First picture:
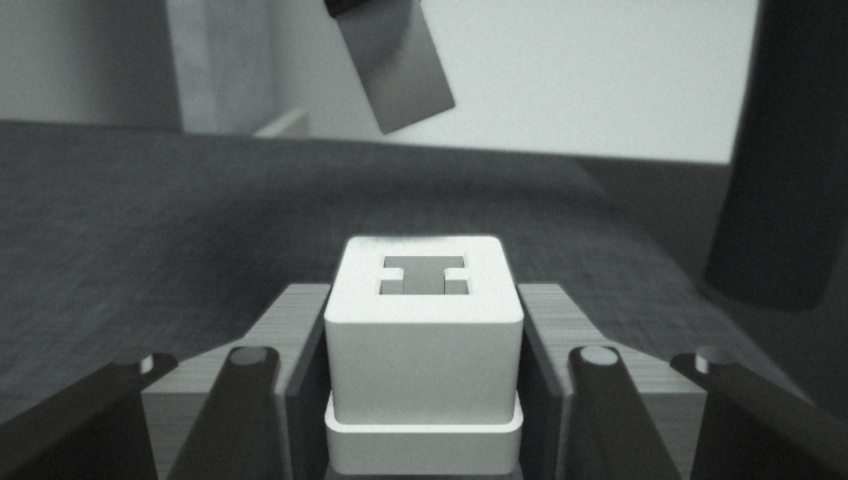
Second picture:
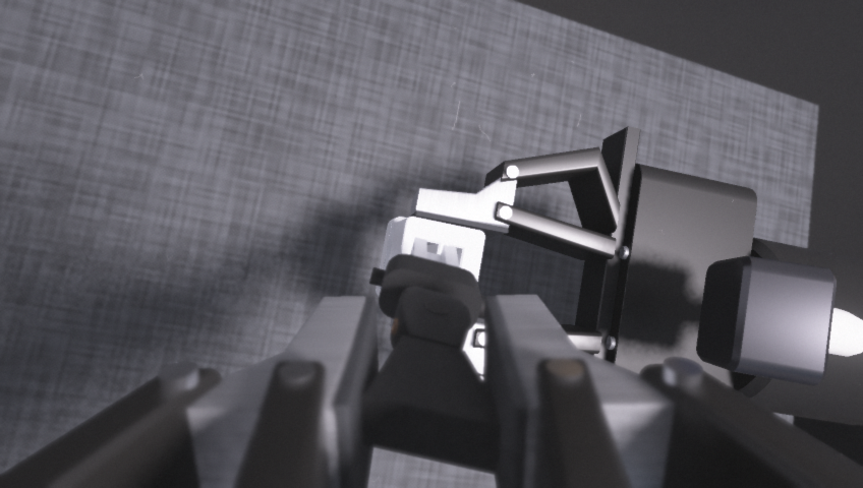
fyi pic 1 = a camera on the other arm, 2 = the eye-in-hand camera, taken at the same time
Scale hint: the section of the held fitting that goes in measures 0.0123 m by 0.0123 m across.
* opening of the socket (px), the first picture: (423, 271)
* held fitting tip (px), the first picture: (422, 120)
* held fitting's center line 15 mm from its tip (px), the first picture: (387, 29)
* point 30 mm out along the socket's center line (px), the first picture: (423, 83)
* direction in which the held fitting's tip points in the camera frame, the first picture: [0.36, 0.90, 0.22]
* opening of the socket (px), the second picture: (440, 264)
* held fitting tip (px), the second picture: (429, 260)
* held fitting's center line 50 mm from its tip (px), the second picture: (430, 343)
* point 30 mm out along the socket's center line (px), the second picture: (469, 266)
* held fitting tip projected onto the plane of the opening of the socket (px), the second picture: (412, 260)
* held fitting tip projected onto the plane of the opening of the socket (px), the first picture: (422, 245)
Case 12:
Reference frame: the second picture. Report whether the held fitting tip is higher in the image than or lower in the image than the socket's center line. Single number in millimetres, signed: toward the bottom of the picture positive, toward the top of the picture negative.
-1.5
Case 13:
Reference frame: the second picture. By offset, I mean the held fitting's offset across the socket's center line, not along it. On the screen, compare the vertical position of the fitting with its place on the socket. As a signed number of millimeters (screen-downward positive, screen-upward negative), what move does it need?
+1.5 mm
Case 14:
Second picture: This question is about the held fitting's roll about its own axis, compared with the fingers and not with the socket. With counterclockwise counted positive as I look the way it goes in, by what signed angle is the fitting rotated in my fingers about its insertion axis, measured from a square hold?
-16°
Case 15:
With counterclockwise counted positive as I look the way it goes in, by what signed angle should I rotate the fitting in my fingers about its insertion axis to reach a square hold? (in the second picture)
16°
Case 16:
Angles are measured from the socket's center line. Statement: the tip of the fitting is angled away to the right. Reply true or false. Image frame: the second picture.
true
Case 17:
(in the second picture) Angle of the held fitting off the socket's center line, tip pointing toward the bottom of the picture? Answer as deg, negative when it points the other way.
-19
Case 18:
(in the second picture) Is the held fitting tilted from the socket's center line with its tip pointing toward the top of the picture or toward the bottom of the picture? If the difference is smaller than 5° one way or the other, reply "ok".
up
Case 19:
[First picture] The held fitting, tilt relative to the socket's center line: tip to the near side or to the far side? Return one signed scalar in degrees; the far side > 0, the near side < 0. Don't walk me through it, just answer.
-11
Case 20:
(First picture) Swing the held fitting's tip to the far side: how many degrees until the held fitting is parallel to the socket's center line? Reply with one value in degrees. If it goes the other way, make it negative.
11
